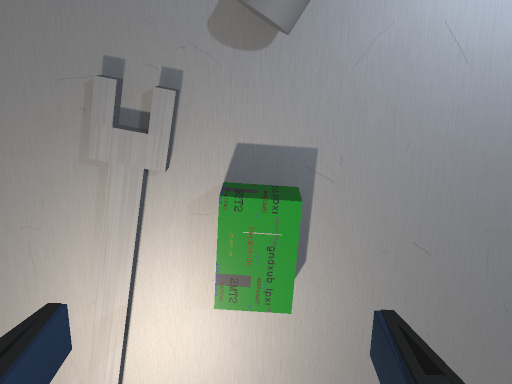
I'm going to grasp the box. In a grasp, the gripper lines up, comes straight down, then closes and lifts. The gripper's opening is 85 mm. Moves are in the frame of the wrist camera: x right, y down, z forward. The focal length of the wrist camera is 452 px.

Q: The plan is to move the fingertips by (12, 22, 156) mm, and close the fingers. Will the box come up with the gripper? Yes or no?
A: Yes

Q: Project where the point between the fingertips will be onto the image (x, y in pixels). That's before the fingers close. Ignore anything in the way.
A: (259, 288)

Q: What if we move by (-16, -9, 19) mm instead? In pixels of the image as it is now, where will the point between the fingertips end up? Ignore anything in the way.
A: (176, 284)
